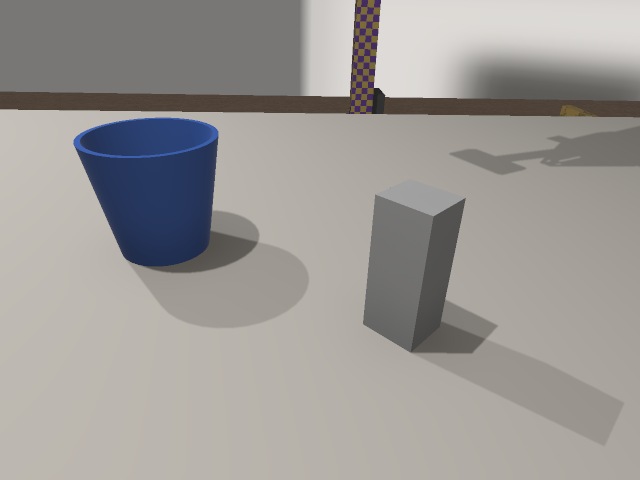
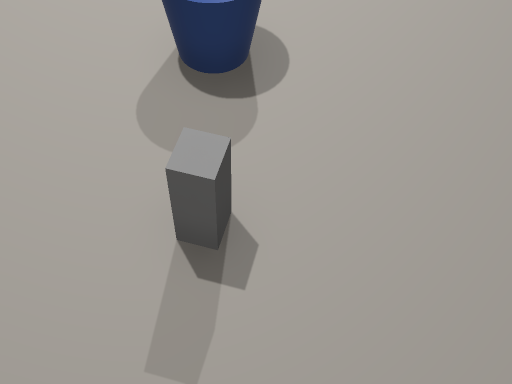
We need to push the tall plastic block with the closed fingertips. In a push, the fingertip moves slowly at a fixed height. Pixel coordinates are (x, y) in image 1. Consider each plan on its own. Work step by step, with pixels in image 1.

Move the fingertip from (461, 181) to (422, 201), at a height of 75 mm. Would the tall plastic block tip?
Center of mass: (410, 266)
The push is 75 mm up, and the edge of the base is 14 mm past the center of mass.
Tipping takes table friction over about 0.2, and most tables have more.
Answer: Yes

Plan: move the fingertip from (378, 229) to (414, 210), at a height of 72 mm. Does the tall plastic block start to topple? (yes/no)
Center of mass: (410, 266)
The push is 72 mm up, and the edge of the base is 14 mm past the center of mass.
Tipping takes table friction over about 0.2, and most tables have more.
Answer: yes
